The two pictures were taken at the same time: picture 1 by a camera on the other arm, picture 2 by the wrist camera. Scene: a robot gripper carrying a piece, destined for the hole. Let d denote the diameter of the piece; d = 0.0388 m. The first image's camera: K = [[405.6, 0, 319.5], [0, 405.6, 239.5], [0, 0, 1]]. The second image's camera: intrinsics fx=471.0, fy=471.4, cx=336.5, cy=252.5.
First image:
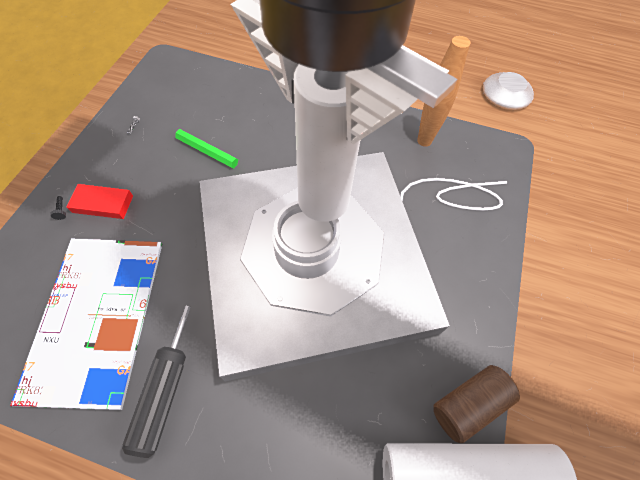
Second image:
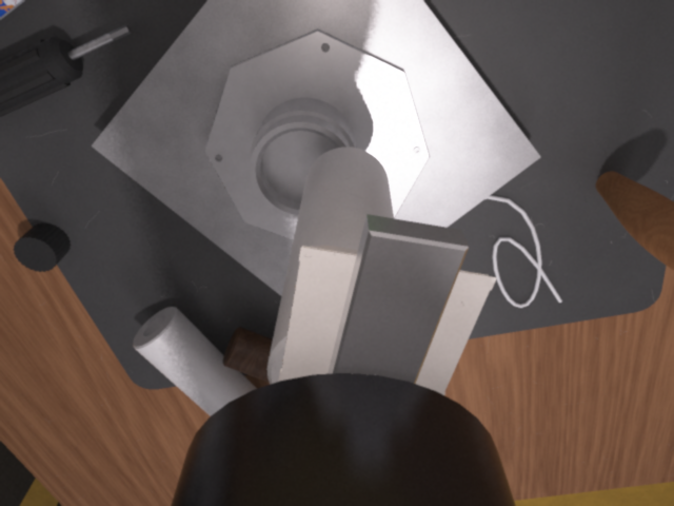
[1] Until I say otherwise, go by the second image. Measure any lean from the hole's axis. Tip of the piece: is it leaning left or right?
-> Right.
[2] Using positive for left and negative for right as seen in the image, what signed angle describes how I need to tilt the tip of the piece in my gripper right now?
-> 2°
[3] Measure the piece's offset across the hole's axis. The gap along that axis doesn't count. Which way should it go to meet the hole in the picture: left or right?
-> Left
